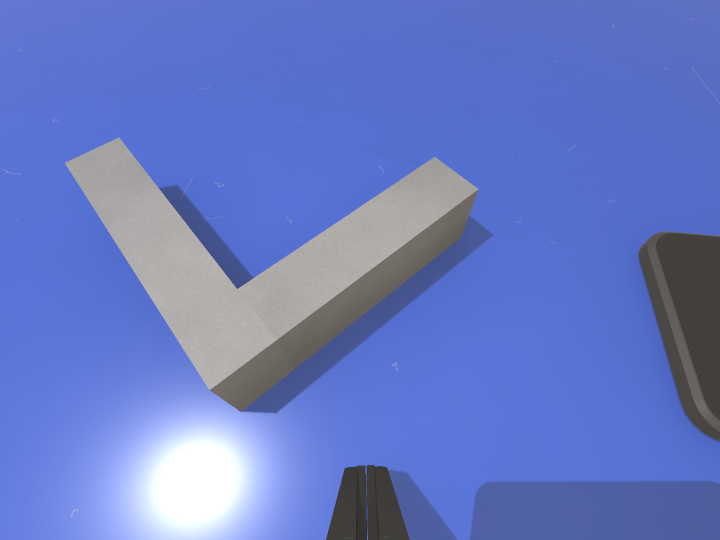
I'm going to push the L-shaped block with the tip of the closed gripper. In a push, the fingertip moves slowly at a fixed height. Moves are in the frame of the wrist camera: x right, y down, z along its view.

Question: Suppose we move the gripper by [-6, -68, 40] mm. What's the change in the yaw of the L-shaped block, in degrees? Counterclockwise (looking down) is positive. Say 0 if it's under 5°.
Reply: 25
